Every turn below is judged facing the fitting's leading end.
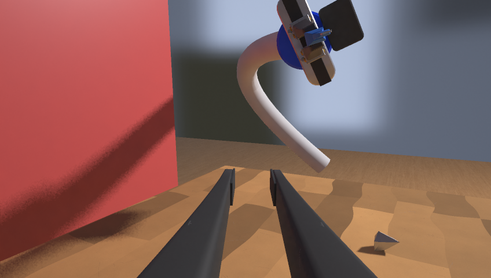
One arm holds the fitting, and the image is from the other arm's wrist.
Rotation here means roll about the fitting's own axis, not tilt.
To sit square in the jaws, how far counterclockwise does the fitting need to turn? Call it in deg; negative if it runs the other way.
9.8
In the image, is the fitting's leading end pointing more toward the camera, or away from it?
toward
